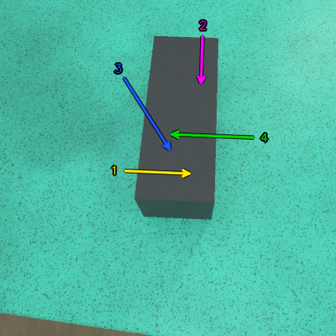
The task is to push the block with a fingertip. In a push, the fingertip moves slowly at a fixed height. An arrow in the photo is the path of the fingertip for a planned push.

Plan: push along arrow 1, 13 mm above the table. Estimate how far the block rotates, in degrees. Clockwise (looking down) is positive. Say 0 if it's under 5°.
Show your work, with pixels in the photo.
The push goes from [125, 170] to [189, 173].
In the photo, it goes mostly right.
The center of mass is at [182, 125]. Projected to the push's height, it's at [182, 132].
The push's line passes below the center of mass.
Pushing right, below the center of mass, turns it counterclockwise.
Answer: -31
